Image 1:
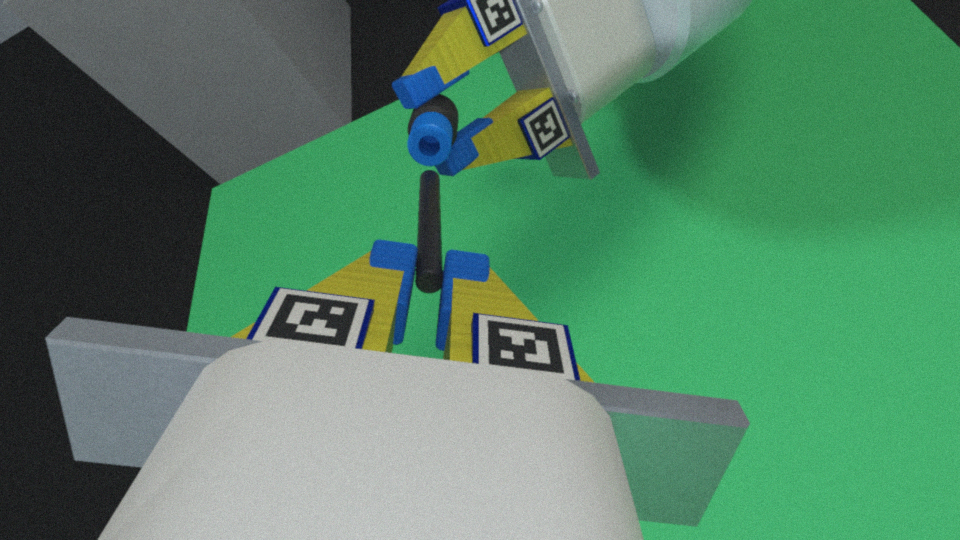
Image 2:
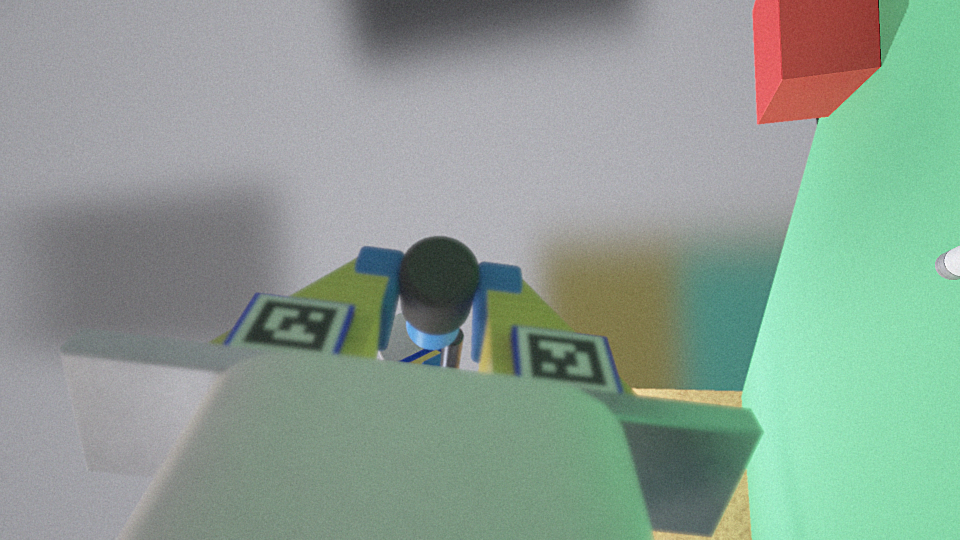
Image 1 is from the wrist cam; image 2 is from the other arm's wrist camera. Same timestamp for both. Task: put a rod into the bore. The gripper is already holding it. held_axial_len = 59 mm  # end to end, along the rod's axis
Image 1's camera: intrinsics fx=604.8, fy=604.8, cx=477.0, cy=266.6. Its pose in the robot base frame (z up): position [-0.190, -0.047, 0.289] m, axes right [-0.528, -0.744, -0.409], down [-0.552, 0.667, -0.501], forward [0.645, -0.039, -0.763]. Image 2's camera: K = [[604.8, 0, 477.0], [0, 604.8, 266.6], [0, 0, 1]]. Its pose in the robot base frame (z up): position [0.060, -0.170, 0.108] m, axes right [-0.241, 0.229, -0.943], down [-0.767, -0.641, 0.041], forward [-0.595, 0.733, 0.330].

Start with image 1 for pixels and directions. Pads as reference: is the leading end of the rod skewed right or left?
Left

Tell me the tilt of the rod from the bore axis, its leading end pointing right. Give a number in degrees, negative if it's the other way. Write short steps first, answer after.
Leading end at (429, 178)
50 mm back along its center line: (429, 261)
If it were straight, that would be at (414, 259)
The difference has a component of 14.6 px right
At about 4.44 px/mm, that's 14.6 / 4.44 = 3.3 mm
Its back end leans asin(3.3 / 50) = 4° that way, so its leading end points left
So: -4

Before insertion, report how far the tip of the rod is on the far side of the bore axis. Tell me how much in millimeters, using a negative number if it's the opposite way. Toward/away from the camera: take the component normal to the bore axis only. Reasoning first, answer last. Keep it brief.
Image 1: leading end at (429, 178), bore at (429, 145)
Image 2: leading end at (453, 335), bore at (433, 324)
Let g be the gap along the axis, d the offset away from image 1's camera, and s the offset to the right in image 1
s ≈ 2.1 mm
In image 1 it looks 9.3 mm out along the axis: 0.32 g + 0.95 d - 0.02 s = 9.3
In image 2 it looks 2.1 mm out along the axis: 0.34 g - 0.58 d + 0.74 s = 2.1
Solving: g = 11.7 mm, d = 5.9 mm
So: +5.9

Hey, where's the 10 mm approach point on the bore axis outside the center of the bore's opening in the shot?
(426, 156)

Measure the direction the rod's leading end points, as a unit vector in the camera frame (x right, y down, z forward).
[-0.07, -0.50, 0.86]

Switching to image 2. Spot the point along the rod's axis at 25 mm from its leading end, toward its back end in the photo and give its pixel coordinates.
(449, 365)

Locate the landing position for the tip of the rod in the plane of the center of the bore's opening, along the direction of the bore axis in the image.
(456, 320)

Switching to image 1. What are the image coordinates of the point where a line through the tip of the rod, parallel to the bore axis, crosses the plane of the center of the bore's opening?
(432, 165)
